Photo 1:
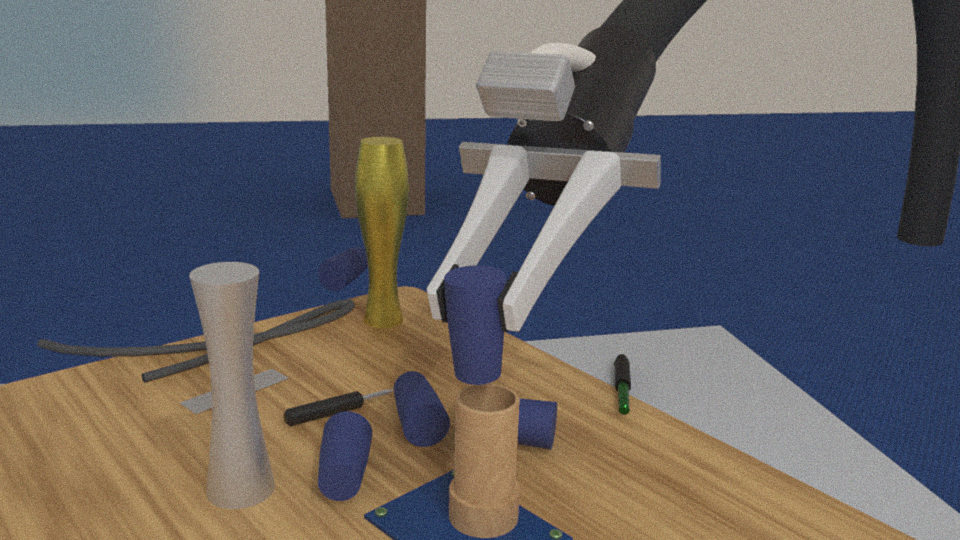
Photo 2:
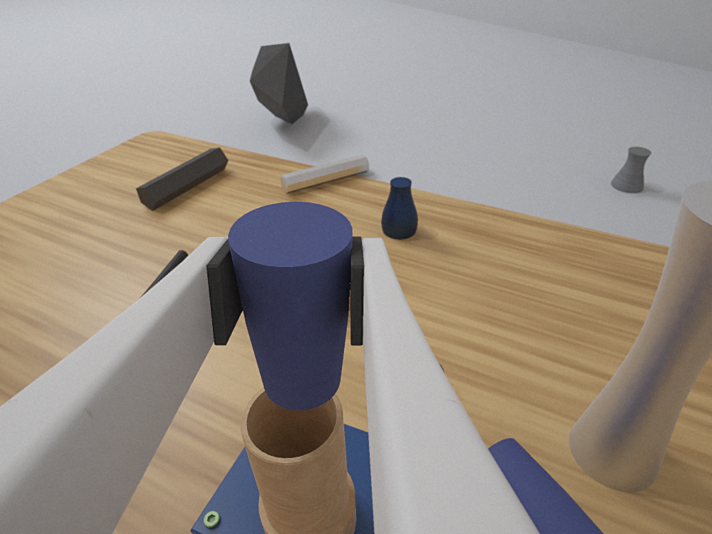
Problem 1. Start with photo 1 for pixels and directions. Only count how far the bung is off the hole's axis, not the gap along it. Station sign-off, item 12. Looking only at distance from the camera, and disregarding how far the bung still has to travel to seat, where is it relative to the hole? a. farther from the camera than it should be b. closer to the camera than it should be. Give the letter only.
b
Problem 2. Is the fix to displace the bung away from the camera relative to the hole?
Yes
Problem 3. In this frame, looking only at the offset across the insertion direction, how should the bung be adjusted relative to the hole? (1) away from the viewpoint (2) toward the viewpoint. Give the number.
1
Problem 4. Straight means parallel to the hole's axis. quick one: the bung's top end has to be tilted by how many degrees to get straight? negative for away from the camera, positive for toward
-2°
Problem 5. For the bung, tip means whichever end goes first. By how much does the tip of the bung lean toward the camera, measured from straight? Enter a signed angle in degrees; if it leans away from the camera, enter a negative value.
-2°
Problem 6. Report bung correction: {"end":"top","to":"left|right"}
{"end":"top","to":"right"}
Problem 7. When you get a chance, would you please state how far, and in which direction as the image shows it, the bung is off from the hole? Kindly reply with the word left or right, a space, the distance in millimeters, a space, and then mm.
left 4.5 mm
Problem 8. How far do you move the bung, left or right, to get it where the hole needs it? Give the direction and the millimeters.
4.5 mm right
